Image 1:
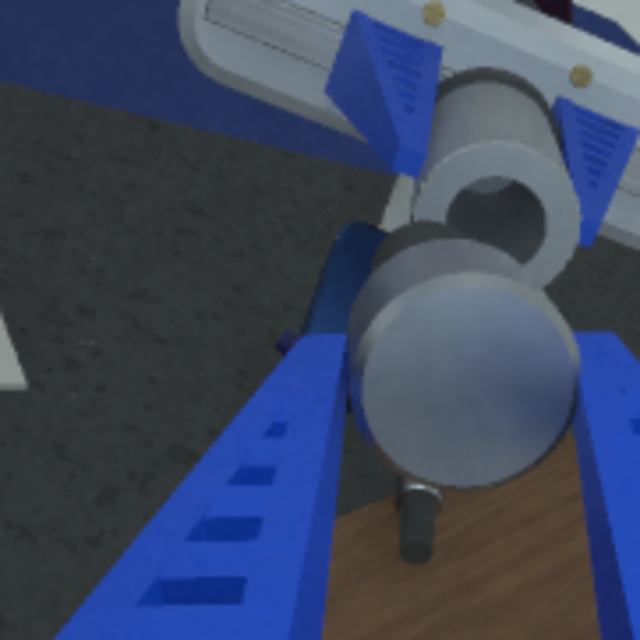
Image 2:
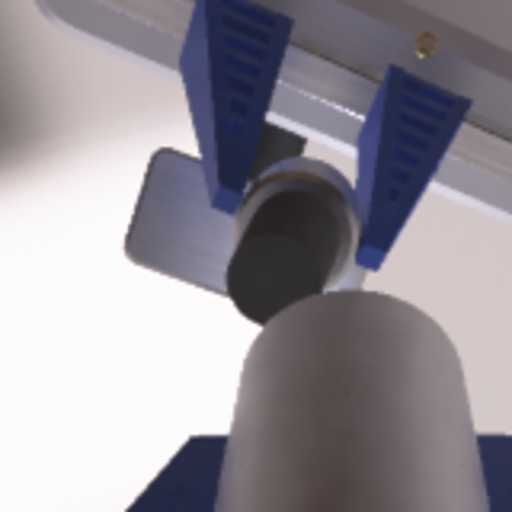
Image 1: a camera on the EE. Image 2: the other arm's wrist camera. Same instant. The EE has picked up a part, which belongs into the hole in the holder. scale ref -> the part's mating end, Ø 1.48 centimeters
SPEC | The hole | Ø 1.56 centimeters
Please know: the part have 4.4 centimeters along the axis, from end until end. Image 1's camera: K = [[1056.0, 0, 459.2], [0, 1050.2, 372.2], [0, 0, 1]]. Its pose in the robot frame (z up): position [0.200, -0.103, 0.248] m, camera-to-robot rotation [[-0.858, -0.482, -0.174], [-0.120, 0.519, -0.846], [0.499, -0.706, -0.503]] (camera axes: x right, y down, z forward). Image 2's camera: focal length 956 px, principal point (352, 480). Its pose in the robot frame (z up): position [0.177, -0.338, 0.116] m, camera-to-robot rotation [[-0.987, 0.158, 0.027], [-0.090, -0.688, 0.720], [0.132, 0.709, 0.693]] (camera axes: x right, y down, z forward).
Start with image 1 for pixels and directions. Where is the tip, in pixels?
(424, 271)

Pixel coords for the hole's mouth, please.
(495, 226)

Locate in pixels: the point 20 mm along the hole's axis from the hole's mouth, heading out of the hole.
(502, 273)

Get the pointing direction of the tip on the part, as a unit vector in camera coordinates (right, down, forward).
[-0.12, -0.33, 0.94]

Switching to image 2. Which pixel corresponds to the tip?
(273, 282)

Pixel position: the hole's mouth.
(352, 392)

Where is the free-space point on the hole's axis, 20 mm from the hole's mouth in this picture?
(352, 314)

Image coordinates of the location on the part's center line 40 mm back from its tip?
(301, 221)

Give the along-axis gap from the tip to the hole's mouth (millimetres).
27.6 mm

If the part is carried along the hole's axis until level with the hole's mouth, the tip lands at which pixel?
(257, 384)

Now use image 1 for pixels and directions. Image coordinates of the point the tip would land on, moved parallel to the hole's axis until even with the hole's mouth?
(427, 206)

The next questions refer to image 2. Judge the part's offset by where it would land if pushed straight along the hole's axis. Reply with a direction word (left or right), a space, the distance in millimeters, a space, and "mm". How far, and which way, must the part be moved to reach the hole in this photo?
right 10.9 mm

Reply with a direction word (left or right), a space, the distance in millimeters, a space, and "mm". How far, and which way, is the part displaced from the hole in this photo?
left 10.9 mm

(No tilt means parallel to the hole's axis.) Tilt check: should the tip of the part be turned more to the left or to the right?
right

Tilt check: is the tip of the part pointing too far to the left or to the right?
left

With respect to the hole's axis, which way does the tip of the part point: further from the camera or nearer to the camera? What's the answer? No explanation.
nearer
